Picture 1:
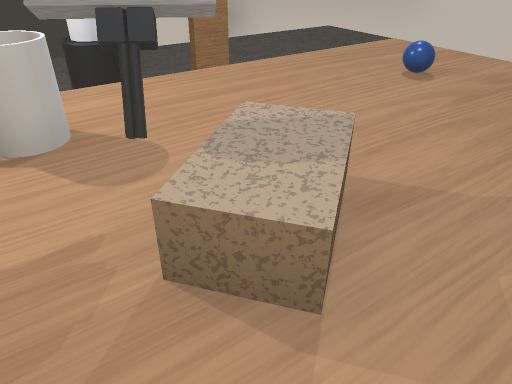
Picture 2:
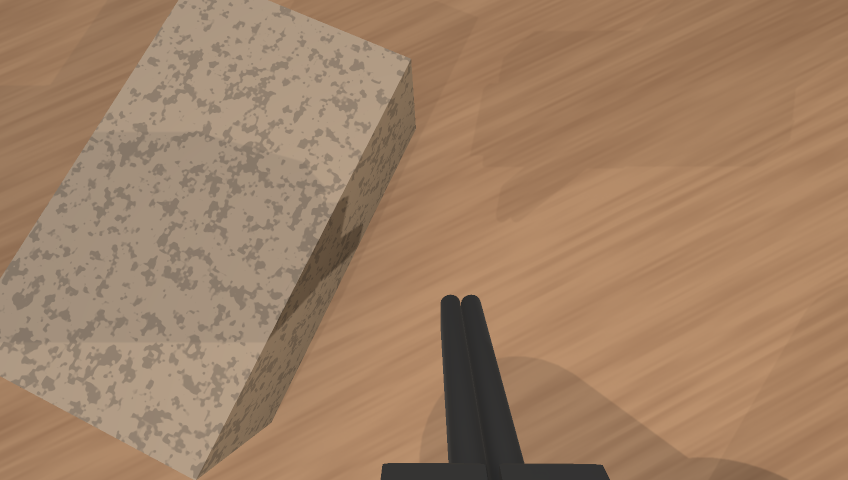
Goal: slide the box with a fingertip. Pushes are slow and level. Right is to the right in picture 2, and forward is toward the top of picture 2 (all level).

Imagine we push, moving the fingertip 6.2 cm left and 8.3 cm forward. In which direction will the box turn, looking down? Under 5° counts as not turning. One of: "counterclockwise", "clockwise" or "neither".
counterclockwise

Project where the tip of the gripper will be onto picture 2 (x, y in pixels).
[278, 71]

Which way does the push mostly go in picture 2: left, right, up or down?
up

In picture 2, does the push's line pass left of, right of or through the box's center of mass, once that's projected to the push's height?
Right of it

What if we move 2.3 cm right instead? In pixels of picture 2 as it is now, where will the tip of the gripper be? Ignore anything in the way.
[535, 312]

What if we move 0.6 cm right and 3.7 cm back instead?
[482, 439]

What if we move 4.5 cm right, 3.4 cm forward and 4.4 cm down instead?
[552, 232]
